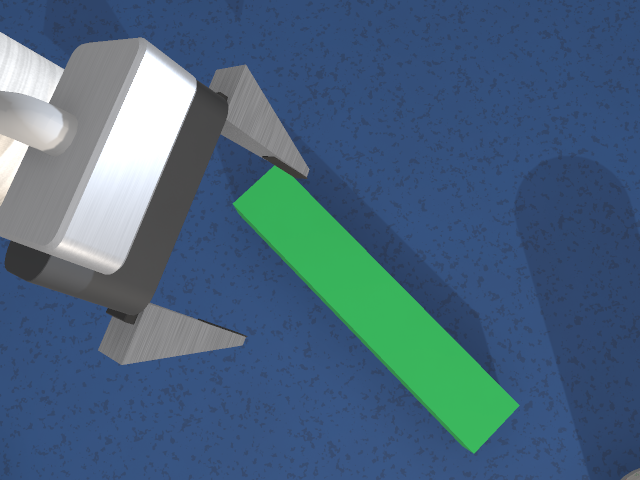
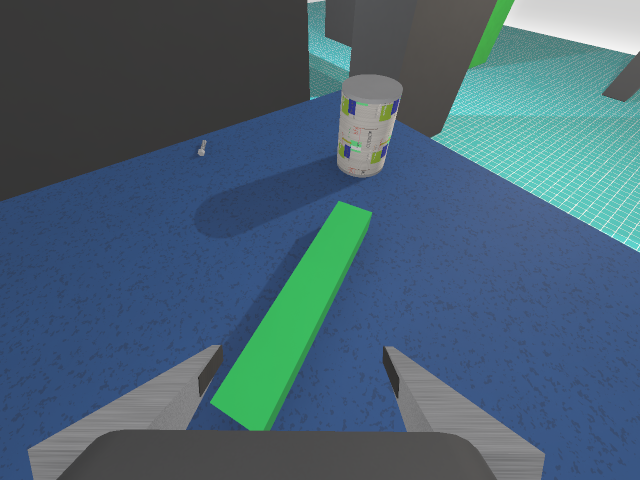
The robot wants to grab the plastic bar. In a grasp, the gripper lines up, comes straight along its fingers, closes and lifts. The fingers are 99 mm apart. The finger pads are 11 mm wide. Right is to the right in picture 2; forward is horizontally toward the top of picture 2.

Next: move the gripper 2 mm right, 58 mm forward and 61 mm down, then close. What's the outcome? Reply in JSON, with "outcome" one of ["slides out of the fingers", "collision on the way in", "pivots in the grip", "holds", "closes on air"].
{"outcome": "holds"}

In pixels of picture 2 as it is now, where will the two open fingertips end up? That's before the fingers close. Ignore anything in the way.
(259, 301) and (361, 302)

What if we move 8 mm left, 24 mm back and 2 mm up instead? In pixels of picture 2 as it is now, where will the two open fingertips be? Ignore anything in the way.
(196, 399) and (376, 400)

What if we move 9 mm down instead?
(227, 355) and (379, 356)

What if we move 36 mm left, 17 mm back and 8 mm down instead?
(160, 386) and (324, 388)

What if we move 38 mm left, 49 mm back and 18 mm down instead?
(144, 454) and (321, 455)
